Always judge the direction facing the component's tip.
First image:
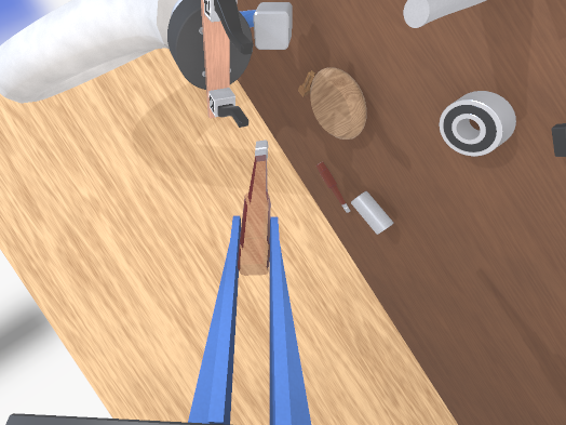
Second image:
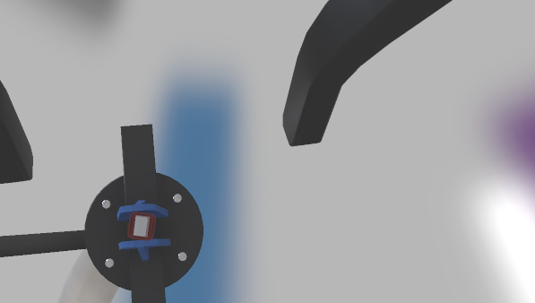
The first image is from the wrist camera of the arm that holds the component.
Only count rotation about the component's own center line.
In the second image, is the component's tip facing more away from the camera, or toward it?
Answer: toward

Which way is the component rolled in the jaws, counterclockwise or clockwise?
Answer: clockwise

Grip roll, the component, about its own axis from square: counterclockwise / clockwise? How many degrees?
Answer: clockwise, 12°
